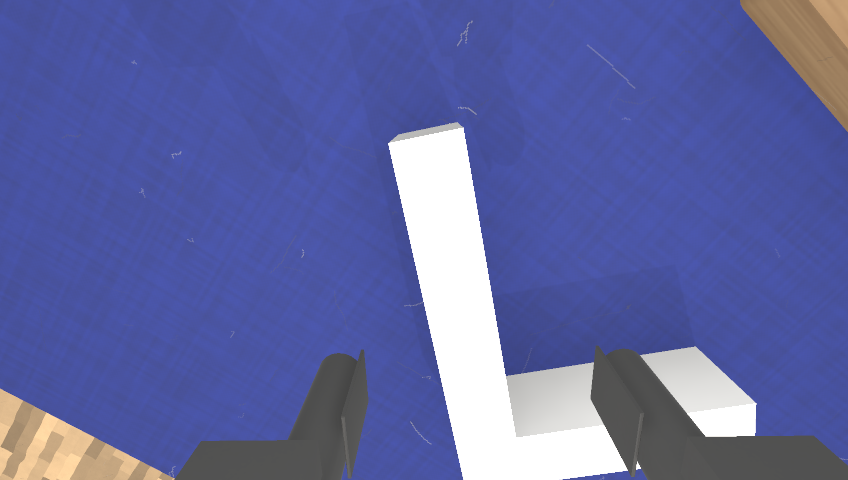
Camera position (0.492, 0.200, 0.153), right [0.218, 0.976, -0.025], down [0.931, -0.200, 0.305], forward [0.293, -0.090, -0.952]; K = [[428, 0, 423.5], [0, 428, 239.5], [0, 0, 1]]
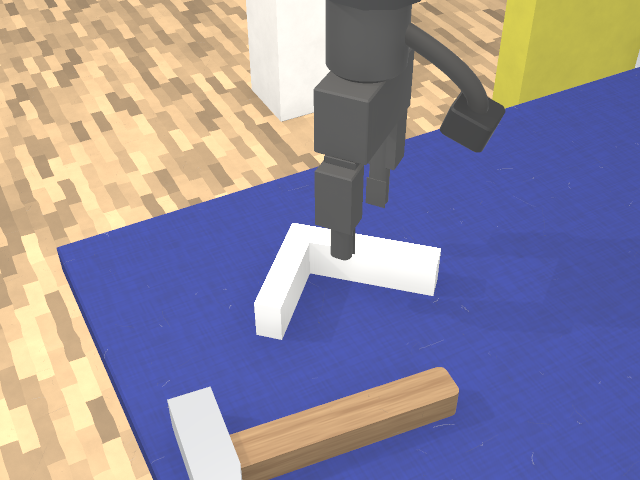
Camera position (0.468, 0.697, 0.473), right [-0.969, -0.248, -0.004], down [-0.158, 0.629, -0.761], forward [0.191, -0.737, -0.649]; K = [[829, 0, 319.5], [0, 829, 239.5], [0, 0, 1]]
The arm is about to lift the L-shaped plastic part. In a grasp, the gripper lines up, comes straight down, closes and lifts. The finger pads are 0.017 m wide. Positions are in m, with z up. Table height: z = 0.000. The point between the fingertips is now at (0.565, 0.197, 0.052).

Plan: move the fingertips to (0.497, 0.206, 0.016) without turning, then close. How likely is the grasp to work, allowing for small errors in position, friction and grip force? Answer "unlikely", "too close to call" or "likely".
too close to call
